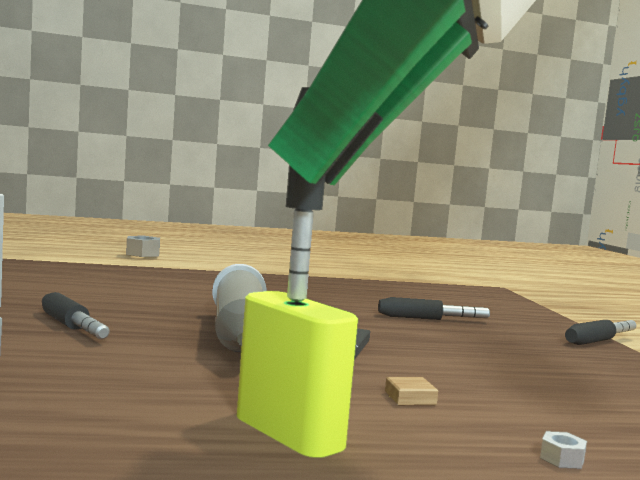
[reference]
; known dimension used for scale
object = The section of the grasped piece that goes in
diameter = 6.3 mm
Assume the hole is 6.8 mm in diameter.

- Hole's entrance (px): (296,303)
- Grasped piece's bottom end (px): (296,300)
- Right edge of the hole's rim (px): (306,304)
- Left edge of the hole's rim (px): (286,302)
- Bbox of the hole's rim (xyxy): [286, 301, 306, 306]
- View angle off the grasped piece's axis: 78°
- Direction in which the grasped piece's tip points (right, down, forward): [-0.09, 0.99, 0.13]
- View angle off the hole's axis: 78°
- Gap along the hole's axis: 1 mm
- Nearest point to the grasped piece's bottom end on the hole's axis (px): (296,300)
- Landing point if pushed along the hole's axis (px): (296,303)
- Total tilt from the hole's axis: 0°
